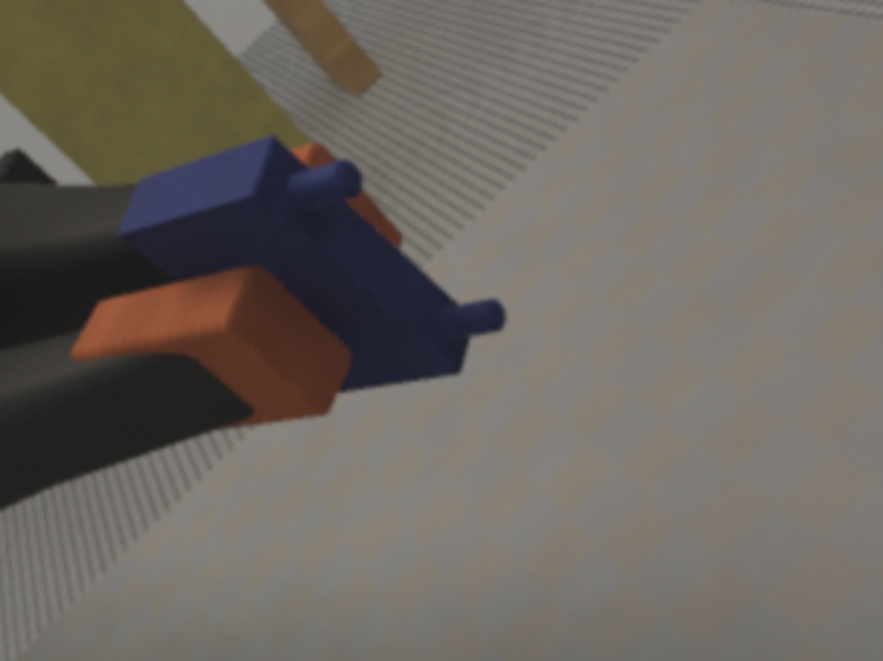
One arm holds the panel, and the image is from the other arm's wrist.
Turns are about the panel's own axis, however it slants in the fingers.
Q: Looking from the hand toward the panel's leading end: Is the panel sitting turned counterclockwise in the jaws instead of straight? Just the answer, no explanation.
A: No
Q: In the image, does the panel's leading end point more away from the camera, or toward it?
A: Toward
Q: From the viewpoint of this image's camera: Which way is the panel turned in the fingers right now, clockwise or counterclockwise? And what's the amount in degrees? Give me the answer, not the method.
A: Counterclockwise, 6.2 degrees
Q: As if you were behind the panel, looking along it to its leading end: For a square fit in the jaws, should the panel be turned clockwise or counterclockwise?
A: Counterclockwise
